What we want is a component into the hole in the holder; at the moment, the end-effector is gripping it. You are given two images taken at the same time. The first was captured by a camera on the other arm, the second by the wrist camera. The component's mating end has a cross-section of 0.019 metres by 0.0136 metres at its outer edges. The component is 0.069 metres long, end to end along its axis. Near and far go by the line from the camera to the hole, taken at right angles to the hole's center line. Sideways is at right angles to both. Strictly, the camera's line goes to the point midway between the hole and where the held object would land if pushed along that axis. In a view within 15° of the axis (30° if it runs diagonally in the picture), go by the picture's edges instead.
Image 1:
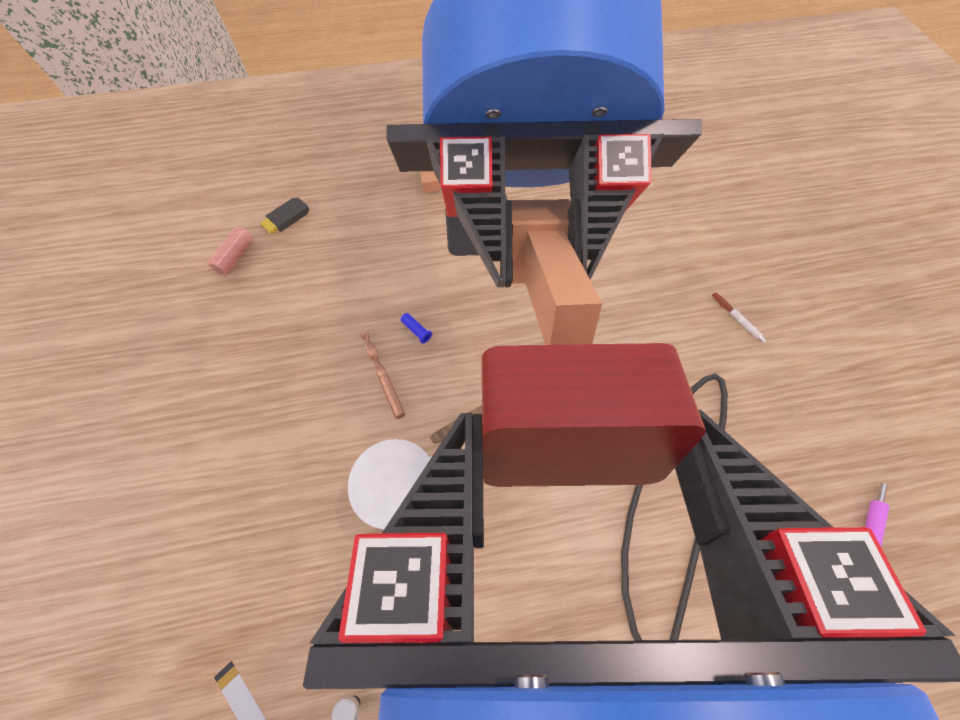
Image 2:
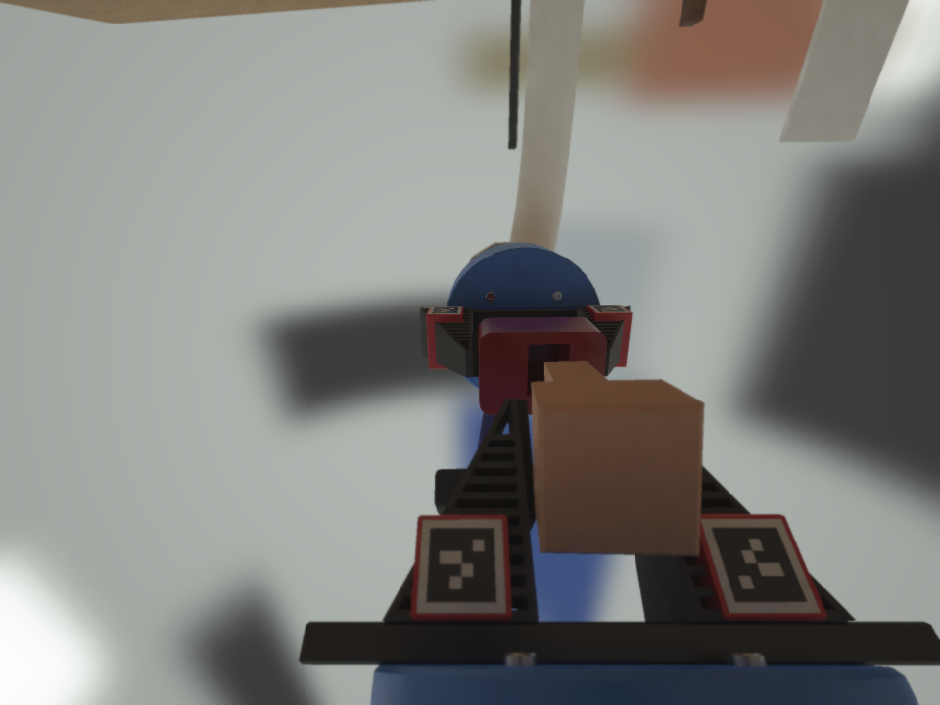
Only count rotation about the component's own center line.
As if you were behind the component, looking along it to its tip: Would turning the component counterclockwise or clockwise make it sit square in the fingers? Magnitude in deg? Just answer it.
Clockwise, 2 degrees
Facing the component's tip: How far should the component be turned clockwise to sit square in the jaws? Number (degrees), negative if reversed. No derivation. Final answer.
-2
